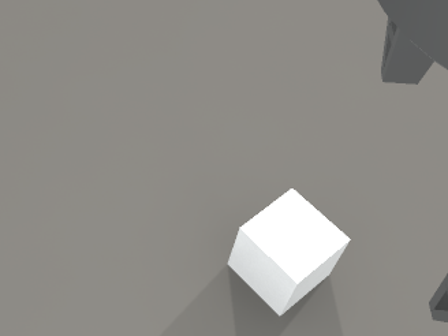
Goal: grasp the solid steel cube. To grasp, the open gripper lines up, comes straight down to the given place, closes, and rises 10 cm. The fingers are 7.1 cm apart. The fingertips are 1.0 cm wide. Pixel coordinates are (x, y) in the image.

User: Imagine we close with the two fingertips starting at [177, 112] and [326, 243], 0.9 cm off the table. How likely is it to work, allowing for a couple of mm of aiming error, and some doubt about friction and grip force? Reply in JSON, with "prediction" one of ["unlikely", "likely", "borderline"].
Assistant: {"prediction": "unlikely"}
